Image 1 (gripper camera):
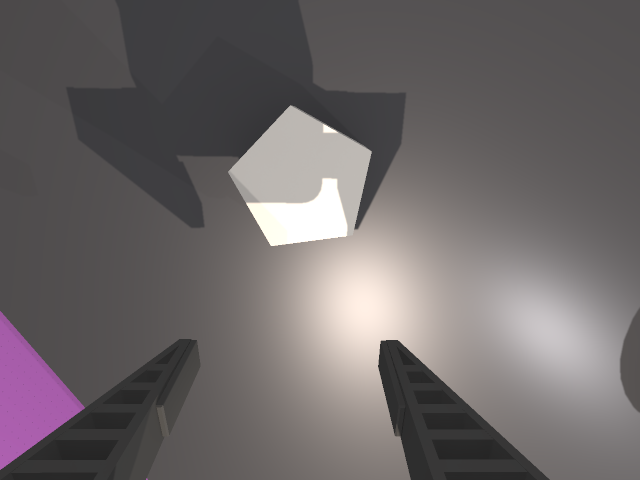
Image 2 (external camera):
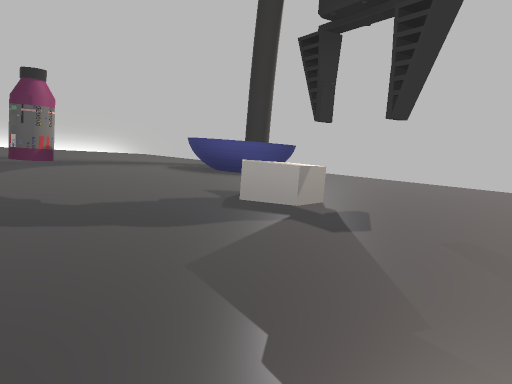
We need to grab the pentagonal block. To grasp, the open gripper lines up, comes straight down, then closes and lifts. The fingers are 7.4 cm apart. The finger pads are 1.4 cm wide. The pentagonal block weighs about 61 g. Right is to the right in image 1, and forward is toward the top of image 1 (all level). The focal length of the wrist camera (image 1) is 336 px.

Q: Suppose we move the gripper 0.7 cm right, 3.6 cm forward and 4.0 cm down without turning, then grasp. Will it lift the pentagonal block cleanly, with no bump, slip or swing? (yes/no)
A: yes
